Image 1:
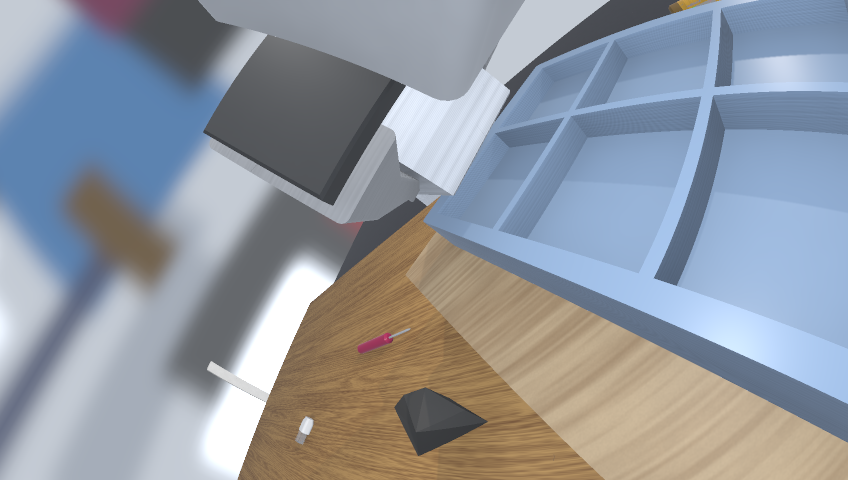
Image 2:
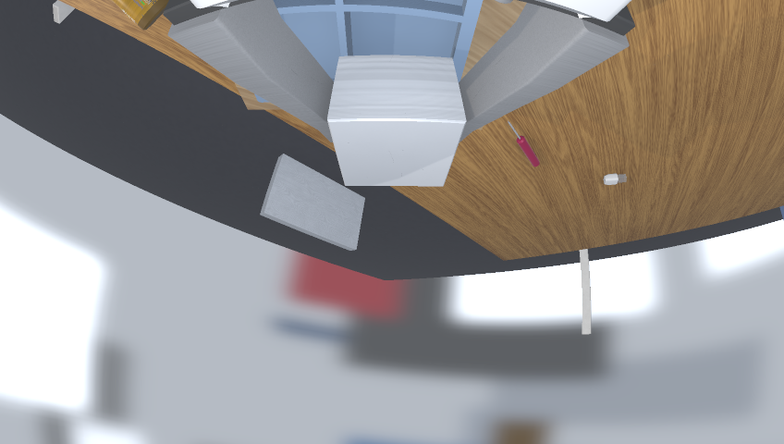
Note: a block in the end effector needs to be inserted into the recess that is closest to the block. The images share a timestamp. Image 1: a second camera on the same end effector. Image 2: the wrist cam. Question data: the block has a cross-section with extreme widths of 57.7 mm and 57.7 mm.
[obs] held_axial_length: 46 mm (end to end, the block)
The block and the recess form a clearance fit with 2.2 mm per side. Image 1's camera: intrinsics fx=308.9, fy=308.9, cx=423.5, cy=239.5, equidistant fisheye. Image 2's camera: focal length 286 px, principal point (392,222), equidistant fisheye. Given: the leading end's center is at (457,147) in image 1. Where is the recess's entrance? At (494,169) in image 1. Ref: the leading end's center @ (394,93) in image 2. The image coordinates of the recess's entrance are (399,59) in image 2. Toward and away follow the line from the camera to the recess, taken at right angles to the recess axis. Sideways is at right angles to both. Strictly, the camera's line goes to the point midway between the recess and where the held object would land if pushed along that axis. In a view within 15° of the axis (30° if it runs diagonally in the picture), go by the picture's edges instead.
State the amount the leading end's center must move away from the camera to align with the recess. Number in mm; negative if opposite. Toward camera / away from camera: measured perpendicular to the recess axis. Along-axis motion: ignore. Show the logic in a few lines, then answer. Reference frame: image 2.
Image 2: leading end at (394,93), recess at (399,59)
Image 1: leading end at (457,147), recess at (494,169)
Let g be the gap along the axis, d the offset away from image 2's camera, and s the offset to the right in image 2
s ≈ 1.0 mm
In image 2 it looks 20.8 mm out along the axis: 0.58 g + 0.81 d = 20.8
In image 1 it looks 21.5 mm out along the axis: 0.93 g + 0.36 d - 0.12 s = 21.5
Solving: g = 18.4 mm, d = 12.5 mm
Answer: -12.5
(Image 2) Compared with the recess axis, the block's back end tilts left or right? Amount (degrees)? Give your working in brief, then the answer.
Leading end at (394,93)
30 mm back along its center line: (395,132)
If it were straight, that would be at (388,132)
The difference has a component of 6.9 px right
At about 1.93 px/mm, that's 6.9 / 1.93 = 3.6 mm
Its back end leans asin(3.6 / 30) = 7° that way, so its leading end points left
Answer: right, 7°
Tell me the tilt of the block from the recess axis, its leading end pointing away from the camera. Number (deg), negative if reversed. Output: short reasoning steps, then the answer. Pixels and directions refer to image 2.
Leading end at (394,93)
30 mm back along its center line: (395,132)
If it were straight, that would be at (388,132)
The difference has a component of 0.0 px toward the camera
At about 1.21 px/mm, that's 0.0 / 1.21 = 0.0 mm
Its back end leans asin(0.0 / 30) = 0° that way
Answer: 0
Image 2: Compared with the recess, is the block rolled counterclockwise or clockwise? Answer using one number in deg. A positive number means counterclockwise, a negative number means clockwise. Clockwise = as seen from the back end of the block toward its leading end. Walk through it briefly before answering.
Across its leading end, its midline runs from (346,94) to (442,95)
Matched to the recess, that would run from (346,93) to (442,96)
So it's rolled about 1° counterclockwise
Answer: 1
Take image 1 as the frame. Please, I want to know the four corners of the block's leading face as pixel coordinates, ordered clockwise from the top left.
(459,117), (509,93), (454,195), (415,193)
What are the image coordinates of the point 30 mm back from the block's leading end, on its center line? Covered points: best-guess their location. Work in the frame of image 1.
(409,115)
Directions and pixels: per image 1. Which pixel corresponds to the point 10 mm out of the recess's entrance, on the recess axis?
(480,156)
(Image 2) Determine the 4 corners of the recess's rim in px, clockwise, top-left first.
(343,11), (461,22), (442,101), (351,91)
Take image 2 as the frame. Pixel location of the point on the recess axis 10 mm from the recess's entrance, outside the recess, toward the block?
(397,68)
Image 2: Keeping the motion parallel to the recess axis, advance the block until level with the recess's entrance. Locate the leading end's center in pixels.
(398,74)
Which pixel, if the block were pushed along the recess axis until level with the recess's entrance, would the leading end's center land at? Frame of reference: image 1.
(482,170)
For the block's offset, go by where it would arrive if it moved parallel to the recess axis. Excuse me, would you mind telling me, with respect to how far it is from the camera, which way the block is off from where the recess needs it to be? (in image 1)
Too far from the camera
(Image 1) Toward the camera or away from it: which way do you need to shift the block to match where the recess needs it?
Toward
